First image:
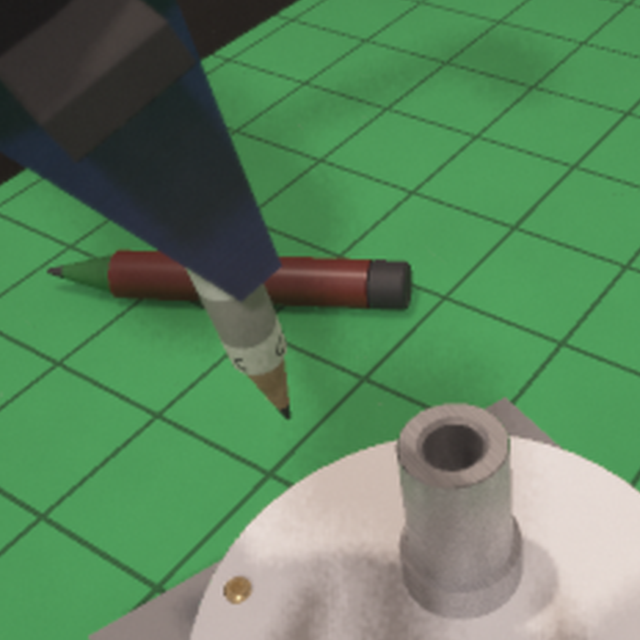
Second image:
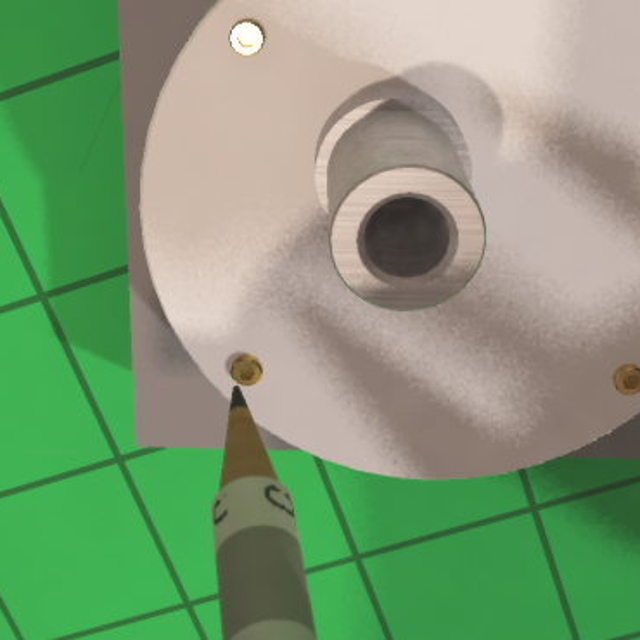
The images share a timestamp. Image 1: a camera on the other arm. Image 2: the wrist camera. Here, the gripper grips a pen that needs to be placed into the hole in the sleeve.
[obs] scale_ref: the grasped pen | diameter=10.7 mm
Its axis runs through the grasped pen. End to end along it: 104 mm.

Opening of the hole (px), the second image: [407, 240]
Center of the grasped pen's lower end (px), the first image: [288, 417]

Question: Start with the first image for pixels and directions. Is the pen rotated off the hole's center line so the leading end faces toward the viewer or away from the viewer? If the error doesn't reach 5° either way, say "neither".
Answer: Away

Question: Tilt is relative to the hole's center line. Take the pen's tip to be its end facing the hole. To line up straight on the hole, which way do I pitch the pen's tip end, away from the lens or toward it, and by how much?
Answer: Toward the lens, 12°
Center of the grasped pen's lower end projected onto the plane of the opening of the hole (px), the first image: [290, 426]
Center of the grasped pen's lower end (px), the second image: [236, 388]
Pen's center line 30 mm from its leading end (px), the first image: [251, 333]
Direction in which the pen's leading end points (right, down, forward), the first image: [0.10, 0.59, 0.80]

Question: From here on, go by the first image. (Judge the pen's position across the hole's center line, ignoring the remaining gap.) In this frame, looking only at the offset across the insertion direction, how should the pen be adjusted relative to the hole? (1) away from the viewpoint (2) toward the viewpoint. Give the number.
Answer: 2

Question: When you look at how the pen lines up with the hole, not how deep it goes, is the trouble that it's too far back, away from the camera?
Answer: Yes
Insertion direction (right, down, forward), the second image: [0.02, -0.36, 0.93]
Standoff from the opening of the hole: 2.6 mm

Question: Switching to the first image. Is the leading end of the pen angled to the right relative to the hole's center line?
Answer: Yes

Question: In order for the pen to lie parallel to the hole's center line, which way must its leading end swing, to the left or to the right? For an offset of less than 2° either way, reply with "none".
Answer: Left
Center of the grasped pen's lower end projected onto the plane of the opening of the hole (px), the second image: [237, 380]
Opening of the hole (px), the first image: [453, 443]

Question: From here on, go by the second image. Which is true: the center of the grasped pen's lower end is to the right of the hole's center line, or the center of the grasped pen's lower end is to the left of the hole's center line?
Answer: Left

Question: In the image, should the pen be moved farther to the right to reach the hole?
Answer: Yes
